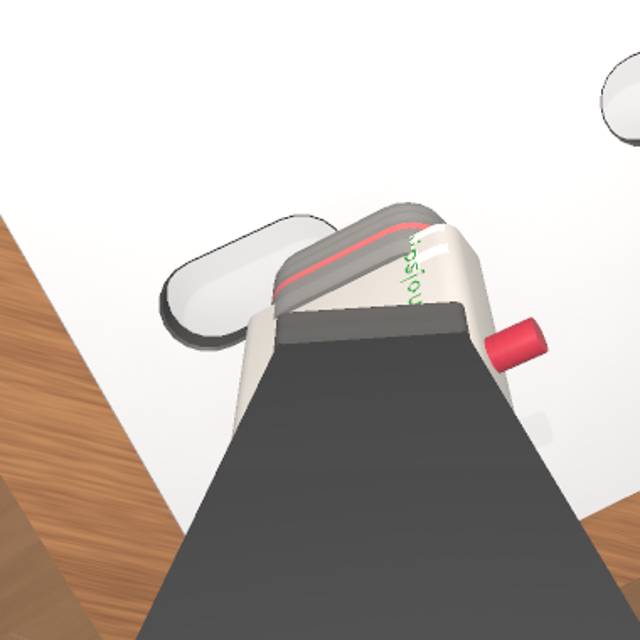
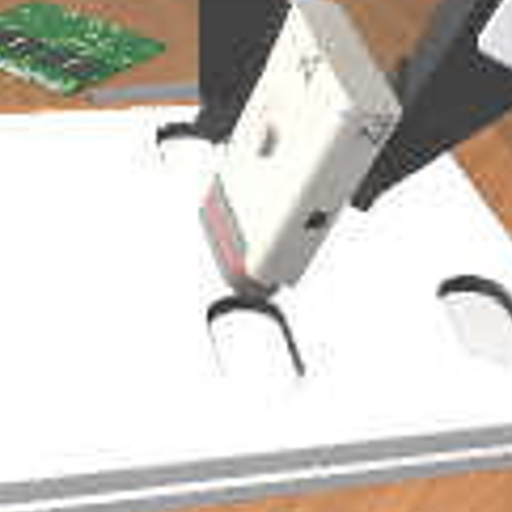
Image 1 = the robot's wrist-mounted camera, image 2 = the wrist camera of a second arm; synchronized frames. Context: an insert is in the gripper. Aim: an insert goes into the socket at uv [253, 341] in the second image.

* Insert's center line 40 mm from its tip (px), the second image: (322, 92)
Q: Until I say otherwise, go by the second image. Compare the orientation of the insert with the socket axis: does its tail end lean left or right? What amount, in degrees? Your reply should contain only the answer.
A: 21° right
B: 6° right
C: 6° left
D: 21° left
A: A
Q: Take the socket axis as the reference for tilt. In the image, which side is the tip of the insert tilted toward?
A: Left
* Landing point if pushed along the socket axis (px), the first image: (358, 234)
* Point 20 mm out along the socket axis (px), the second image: (258, 256)
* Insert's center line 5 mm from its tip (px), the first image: (361, 280)
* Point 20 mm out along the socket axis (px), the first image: (240, 346)
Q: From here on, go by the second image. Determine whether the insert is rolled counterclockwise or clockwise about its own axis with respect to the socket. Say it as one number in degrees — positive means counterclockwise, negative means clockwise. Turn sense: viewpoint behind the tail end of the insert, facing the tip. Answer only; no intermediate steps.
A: 8
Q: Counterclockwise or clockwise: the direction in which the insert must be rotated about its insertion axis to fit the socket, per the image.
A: clockwise
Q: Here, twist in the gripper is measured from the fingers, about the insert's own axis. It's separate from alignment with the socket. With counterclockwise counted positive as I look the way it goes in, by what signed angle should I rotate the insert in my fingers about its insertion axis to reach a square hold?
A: -30°
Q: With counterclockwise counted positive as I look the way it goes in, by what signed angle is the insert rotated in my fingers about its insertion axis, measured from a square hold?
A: 30°
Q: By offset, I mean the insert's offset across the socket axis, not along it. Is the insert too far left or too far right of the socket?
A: left
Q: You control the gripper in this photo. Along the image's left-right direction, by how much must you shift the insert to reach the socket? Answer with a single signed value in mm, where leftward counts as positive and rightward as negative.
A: -4.2 mm
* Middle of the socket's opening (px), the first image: (255, 283)
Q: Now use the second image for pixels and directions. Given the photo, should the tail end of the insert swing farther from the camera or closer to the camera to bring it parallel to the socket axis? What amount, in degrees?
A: Farther, 6°
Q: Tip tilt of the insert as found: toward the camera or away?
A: As found, the tip is tilted 6° away from the camera.
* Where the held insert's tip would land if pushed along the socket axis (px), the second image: (235, 287)
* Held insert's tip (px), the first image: (361, 255)
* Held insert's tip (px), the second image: (236, 250)
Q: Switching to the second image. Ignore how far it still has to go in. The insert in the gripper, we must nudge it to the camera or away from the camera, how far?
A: To the camera, 18.1 mm.
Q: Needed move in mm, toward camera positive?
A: 18.1 mm
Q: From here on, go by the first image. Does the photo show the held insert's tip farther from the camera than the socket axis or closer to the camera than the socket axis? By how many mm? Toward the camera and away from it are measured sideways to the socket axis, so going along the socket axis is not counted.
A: Closer, 9.1 mm
